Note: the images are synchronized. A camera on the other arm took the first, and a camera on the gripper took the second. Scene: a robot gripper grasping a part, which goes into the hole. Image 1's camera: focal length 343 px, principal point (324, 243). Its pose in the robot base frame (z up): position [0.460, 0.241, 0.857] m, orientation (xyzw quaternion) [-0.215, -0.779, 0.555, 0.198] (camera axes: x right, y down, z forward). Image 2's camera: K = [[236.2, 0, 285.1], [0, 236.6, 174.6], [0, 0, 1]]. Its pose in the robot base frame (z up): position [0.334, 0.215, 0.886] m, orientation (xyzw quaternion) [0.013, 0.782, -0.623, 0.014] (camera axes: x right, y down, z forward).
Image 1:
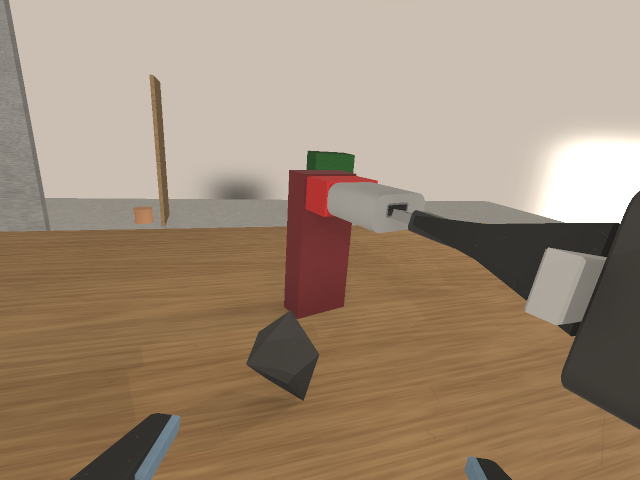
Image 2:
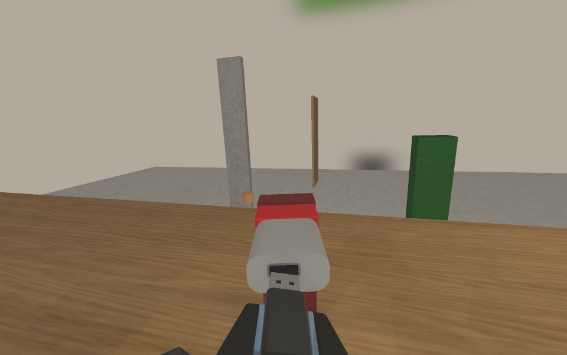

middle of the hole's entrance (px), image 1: (397, 209)
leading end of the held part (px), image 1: (400, 214)
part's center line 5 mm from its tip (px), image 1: (407, 217)
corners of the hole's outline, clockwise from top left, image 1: (388, 205), (407, 204), (405, 214), (387, 216)
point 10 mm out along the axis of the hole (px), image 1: (412, 214)
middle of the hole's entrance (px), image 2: (283, 270)
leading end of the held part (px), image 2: (284, 277)
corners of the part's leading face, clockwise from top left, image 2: (270, 271), (298, 275), (297, 283), (269, 280)
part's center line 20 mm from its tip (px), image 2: (284, 317)
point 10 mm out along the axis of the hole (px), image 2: (283, 286)
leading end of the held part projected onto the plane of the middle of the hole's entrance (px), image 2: (284, 274)
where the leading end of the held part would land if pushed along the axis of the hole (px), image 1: (396, 213)
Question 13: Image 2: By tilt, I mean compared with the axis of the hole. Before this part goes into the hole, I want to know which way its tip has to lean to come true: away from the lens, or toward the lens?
Away from the lens
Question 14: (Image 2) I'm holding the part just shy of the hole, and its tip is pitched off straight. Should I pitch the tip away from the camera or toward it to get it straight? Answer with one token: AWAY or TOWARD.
AWAY
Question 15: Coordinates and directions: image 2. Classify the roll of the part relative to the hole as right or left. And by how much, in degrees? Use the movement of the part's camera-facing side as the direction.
11° right
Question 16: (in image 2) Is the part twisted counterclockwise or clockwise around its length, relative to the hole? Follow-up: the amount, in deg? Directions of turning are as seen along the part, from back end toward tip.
11° clockwise
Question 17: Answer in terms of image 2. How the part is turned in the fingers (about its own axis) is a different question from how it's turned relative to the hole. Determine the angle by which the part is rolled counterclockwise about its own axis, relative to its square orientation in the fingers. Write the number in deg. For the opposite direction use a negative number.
0
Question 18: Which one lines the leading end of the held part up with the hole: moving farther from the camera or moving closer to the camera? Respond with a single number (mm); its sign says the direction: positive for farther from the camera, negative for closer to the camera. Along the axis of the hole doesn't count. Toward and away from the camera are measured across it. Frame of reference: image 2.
-1.8
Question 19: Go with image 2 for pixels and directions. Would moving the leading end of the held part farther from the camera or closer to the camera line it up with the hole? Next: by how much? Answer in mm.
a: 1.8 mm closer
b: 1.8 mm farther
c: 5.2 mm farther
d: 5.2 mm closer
a
